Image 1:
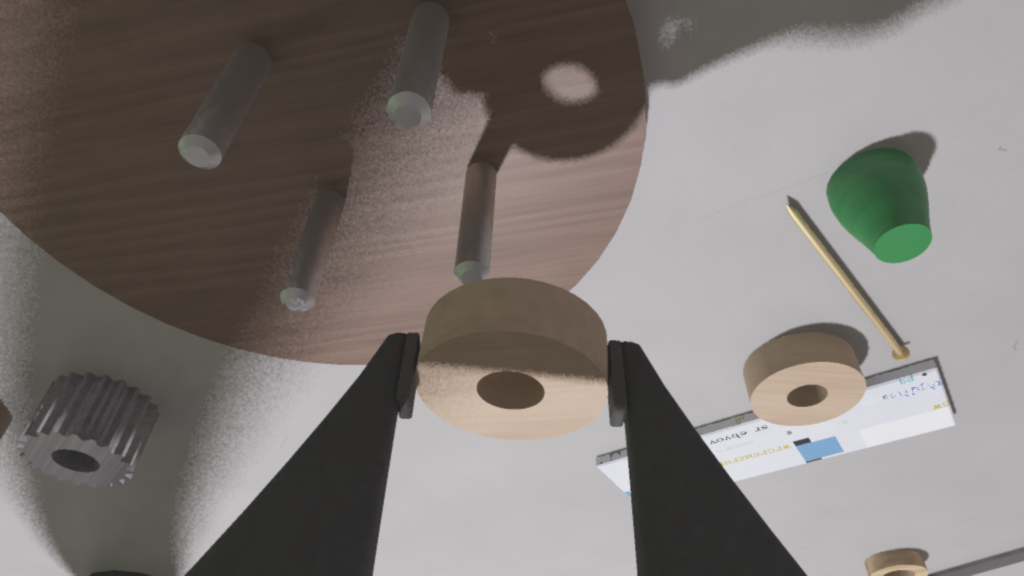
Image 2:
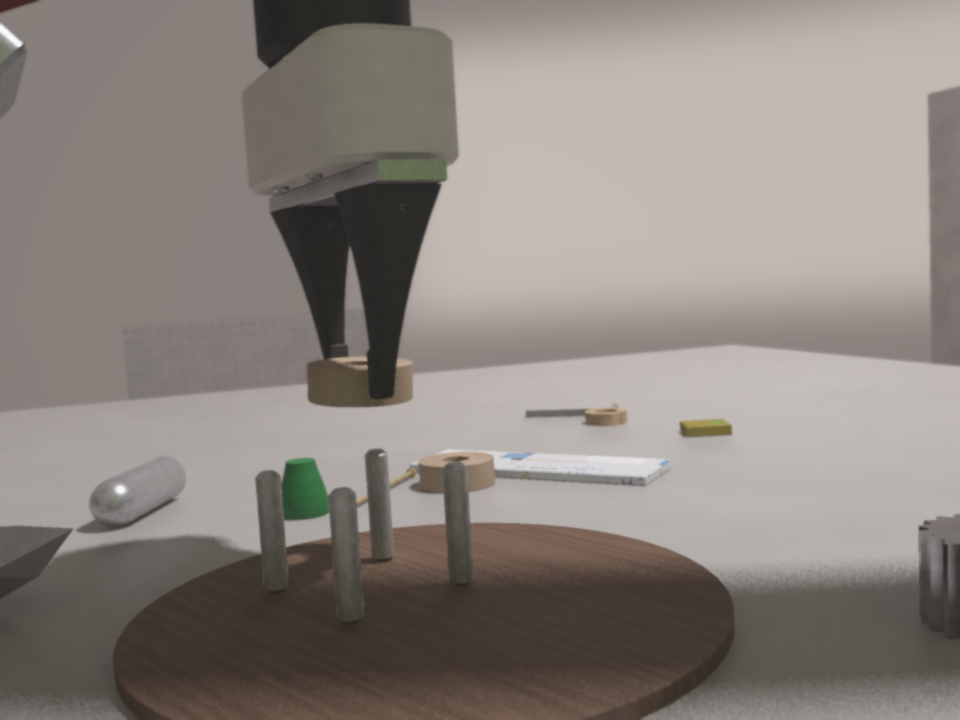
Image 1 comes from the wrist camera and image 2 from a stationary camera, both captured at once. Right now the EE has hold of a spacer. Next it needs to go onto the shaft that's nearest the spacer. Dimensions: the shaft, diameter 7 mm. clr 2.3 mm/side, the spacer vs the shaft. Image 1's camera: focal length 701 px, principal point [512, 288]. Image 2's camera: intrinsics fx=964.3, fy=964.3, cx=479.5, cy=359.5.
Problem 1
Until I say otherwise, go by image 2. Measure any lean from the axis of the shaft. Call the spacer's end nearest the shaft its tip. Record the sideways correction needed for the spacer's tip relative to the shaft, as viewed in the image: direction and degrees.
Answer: Right, 3°

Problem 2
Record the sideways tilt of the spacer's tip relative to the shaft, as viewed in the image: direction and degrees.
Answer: Left, 3°

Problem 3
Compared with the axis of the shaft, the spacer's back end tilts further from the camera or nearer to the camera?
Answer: nearer

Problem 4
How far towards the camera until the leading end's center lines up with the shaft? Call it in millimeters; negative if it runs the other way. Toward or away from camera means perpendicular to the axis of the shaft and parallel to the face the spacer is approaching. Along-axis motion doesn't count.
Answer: +8

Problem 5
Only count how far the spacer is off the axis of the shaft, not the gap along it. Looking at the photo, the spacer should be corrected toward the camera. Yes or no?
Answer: Yes
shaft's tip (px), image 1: [471, 278]
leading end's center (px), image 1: [515, 337]
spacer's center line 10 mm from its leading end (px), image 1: [511, 384]
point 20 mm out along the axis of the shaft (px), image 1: [463, 360]
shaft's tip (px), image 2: [375, 449]
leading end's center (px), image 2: [360, 399]
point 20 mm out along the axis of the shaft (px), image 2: [371, 384]
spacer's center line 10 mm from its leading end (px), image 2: [360, 367]
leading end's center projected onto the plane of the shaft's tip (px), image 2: [364, 445]
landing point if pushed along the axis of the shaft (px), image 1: [517, 279]

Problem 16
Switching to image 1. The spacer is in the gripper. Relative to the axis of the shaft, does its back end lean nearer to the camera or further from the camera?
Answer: further

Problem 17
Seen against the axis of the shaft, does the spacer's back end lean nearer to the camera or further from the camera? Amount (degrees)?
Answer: further, 2°

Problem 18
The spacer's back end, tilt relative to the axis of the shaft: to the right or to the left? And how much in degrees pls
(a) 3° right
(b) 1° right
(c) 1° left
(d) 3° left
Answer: d
